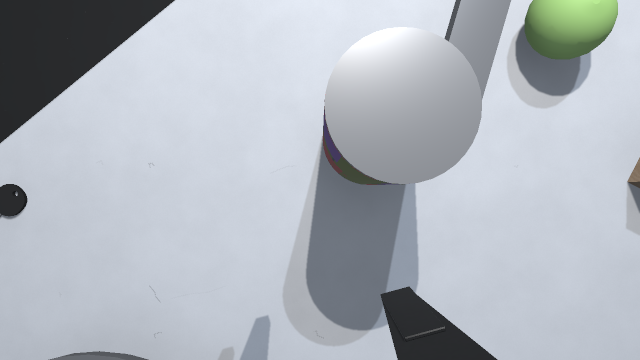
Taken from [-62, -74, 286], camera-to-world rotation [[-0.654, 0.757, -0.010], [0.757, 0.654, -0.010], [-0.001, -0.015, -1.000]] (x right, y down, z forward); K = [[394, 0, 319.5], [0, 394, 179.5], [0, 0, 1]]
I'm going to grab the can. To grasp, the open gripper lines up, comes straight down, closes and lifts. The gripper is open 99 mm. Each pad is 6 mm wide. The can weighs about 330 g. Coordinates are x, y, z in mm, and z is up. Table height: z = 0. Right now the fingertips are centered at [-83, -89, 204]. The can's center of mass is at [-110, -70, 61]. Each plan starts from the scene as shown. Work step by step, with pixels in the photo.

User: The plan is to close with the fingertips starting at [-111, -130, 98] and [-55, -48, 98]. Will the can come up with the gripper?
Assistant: Open fingertips: [299, 31] and [352, 231]
Their height above the table: 98 mm
Way in: clear.
The fingers overlap it by 24 mm from their tips.
They meet a corner or a slope.
That's too steep for friction to hold.
Answer: No

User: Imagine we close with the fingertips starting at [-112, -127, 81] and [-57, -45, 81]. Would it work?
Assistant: Open fingertips: [306, 46] and [355, 229]
Their height above the table: 81 mm
Way in: clear.
The fingers overlap it by 41 mm from their tips.
They meet a corner or a slope.
That's too steep for friction to hold.
Answer: No
